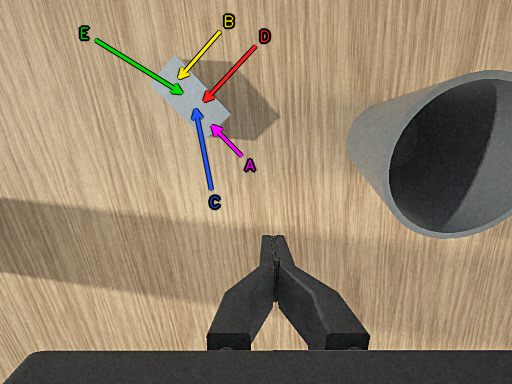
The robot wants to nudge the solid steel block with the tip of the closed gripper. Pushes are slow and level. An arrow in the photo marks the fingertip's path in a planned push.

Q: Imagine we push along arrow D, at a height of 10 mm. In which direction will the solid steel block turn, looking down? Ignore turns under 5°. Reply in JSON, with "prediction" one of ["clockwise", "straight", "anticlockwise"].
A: {"prediction": "clockwise"}
